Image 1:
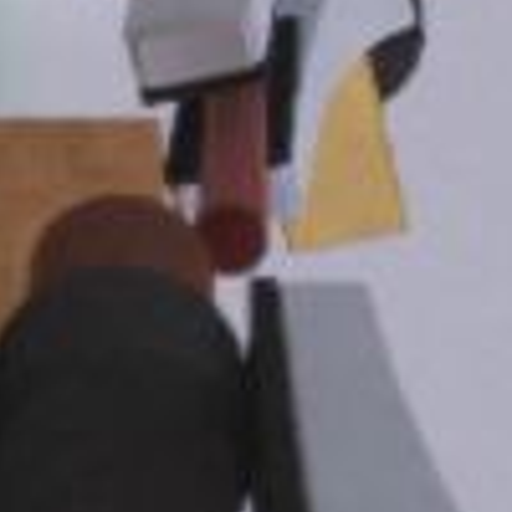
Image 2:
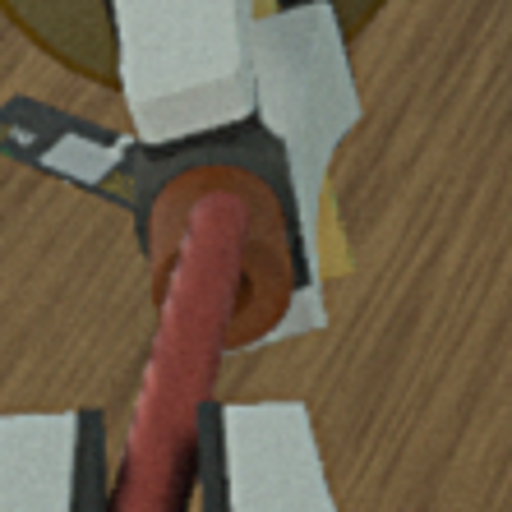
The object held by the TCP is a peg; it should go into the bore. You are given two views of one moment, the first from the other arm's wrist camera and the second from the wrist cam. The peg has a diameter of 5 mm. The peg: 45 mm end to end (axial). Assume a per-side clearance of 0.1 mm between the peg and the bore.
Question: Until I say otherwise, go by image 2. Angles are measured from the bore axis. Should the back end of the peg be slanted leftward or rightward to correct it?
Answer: It should be slanted rightward.

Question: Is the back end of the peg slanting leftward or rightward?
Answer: It slants leftward.

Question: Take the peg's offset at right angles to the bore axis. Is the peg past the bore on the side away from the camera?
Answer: No

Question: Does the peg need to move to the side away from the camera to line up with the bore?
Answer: Yes
